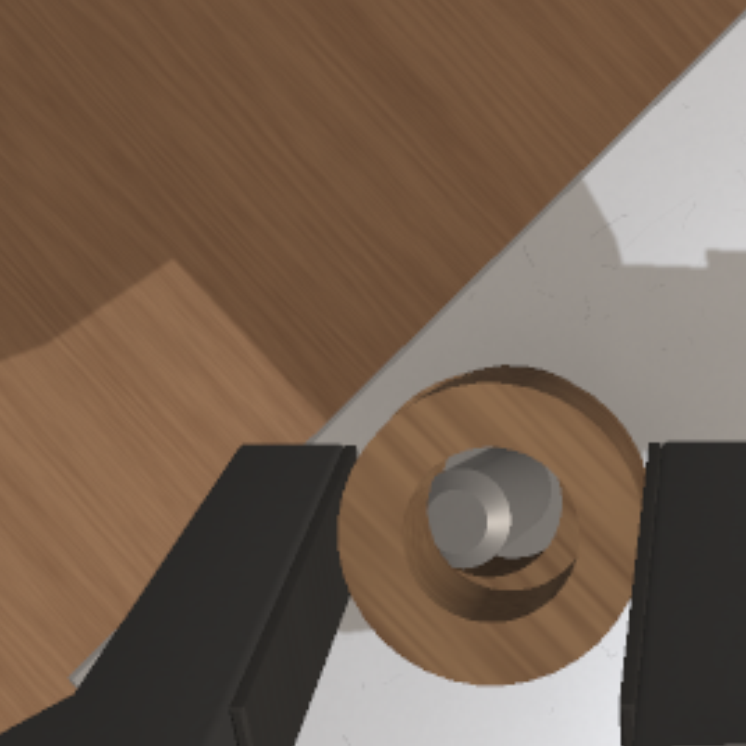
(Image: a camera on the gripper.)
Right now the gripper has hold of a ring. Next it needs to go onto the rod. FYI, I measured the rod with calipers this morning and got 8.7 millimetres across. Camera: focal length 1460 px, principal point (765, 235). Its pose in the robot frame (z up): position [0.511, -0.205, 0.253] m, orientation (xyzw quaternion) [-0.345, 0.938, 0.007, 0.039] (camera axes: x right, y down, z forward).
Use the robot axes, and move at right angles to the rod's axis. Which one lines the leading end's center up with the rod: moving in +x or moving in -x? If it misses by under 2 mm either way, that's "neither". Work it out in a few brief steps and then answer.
Move right ≈ -5.0 mm, along [-0.76, -0.65, 0.00]
Move down in the image ≈ 1.4 mm, along [-0.65, 0.76, 0.00]
x: -5.0 × -0.76 + 1.4 × -0.65 = 2.9 mm
Answer: +x
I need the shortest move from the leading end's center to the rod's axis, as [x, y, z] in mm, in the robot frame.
[3.0, 4.3, 0.0]
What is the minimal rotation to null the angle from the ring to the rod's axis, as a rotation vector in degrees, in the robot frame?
[0, 6, 0]
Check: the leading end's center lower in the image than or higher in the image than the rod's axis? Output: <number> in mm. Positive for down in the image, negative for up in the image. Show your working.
Leading end at (510, 509), rod at (456, 521)
Gap along the axis ≈ 1.3 mm
Pushed straight on, it lands at (513, 506)
Its miss has a component of 16.1 px up in the image
Scale that way ≈ 11.72 px/mm
Offset = 16.1 / 11.72 = 1.4 mm
Answer: -1.4
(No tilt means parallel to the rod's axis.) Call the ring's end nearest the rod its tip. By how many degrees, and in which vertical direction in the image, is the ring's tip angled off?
3° up
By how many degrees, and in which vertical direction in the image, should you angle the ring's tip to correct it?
3° down
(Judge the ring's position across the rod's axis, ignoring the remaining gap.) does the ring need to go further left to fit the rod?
yes
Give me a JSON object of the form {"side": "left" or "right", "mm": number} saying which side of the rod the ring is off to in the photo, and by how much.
{"side": "right", "mm": 5.0}
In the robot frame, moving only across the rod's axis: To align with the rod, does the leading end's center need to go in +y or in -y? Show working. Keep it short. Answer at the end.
Move right ≈ -5.0 mm, along [-0.76, -0.65, 0.00]
Move down in the image ≈ 1.4 mm, along [-0.65, 0.76, 0.00]
y: -5.0 × -0.65 + 1.4 × 0.76 = 4.3 mm
Answer: +y
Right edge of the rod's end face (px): (487, 522)
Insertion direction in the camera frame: [0.08, 0.01, 1.00]
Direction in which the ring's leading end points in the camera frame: [0.00, -0.04, 1.00]
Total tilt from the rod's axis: 6°
